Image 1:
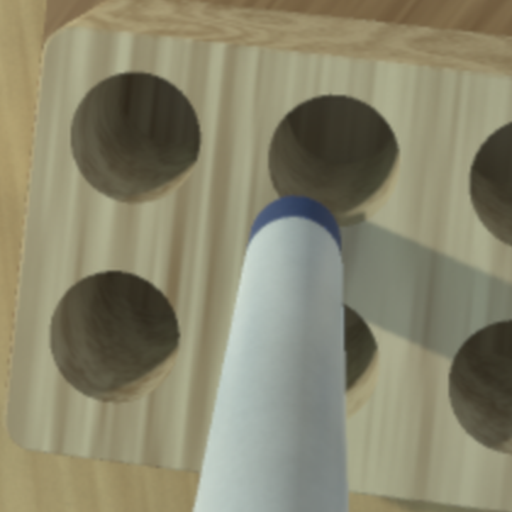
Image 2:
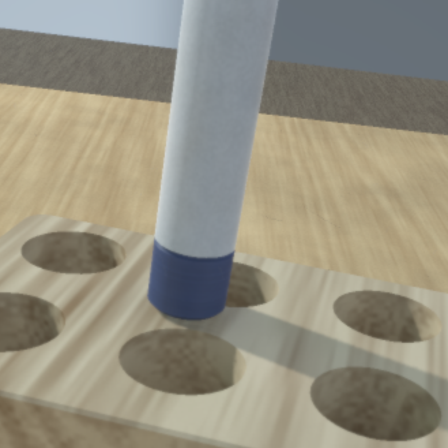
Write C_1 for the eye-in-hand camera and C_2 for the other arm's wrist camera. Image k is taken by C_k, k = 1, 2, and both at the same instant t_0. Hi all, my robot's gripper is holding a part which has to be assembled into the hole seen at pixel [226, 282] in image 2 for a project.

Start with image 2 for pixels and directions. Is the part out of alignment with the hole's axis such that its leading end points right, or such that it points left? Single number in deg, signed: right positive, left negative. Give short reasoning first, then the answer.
Leading end at (185, 303)
50 mm back along its center line: (222, 57)
If it were straight, that would be at (210, 55)
The difference has a component of 11.8 px right
At about 5.58 px/mm, that's 11.8 / 5.58 = 2.1 mm
Its rear end leans asin(2.1 / 50) = 2° that way, so its leading end points left
So: -2

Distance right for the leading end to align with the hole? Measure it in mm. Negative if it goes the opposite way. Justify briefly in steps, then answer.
Leading end at (185, 303), hole at (226, 282)
Gap along the axis ≈ 0.5 mm
Pushed straight in, it lands at (185, 305)
Its miss has a component of 38.0 px left
Scale that way ≈ 4.68 px/mm
Offset = 38.0 / 4.68 = 8.1 mm
So: 8.1

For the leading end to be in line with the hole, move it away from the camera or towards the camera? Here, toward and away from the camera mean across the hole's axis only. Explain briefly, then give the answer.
Image 2: leading end at (185, 303), hole at (226, 282)
Image 1: leading end at (295, 240), hole at (334, 160)
Let g be the gap along the axis, d the offset away from image 2's camera, and s the offset to the right in image 2
s ≈ -8.1 mm
In image 2 it looks -5.3 mm out along the axis: 0.9 g + 0.43 d + 0.01 s = -5.3
In image 1 it looks 14.5 mm out along the axis: 0.25 g - 0.94 d - 0.24 s = 14.5
Solving: g = 0.5 mm, d = -13.2 mm
So: away
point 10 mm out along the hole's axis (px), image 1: (331, 175)
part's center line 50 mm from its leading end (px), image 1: (285, 350)
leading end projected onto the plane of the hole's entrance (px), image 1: (295, 239)
